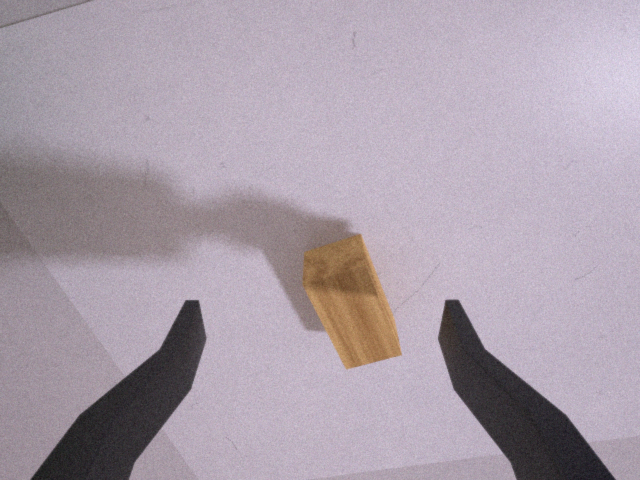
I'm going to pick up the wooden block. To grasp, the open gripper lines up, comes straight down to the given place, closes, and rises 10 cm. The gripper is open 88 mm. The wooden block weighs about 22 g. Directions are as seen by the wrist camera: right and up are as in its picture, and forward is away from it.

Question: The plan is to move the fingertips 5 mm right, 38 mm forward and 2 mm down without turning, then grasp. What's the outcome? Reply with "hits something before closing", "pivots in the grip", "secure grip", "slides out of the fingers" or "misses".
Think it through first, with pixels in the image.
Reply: Open fingertips: (236, 309) and (428, 309)
Their height above the table: 16 mm
Way in: clear.
The fingers overlap it by 9 mm from their tips.
Width at the pads: 31 mm
Once gripped, the pads press on it head-on.
Weight: about 22 g
Center of mass: (353, 303), 1 mm horizontally from the middle of where it's gripped
The pads can hold that.
Answer: secure grip

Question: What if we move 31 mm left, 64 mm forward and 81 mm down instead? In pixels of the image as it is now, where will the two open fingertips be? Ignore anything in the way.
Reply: (177, 454) and (347, 454)
